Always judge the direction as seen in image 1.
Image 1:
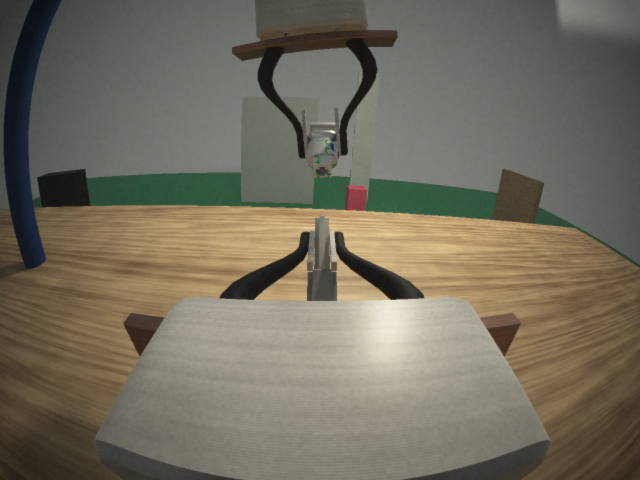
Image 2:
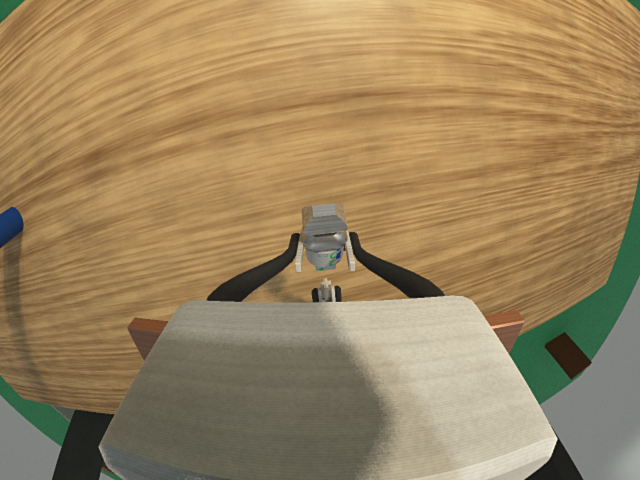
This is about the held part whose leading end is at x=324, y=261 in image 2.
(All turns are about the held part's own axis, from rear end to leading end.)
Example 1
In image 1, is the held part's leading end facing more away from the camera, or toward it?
toward
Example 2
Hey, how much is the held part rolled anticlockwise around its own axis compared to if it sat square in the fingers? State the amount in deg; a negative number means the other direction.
-6
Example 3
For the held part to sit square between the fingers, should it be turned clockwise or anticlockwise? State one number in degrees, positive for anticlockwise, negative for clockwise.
+6
